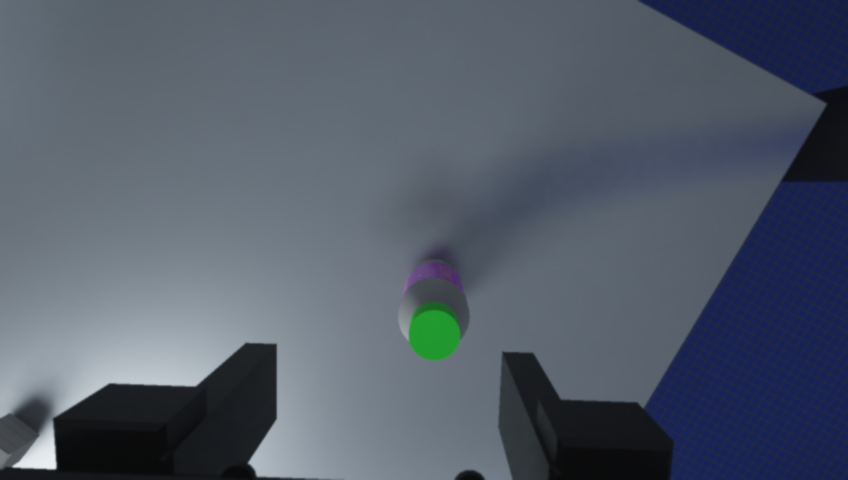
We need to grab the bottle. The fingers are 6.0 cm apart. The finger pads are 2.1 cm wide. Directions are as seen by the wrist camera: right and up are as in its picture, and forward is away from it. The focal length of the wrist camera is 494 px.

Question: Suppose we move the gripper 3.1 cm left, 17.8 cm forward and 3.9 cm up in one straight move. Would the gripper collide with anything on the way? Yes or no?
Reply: No

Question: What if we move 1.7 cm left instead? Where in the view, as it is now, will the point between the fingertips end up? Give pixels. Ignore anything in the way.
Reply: (324, 384)

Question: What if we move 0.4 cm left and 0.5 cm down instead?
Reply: (372, 404)
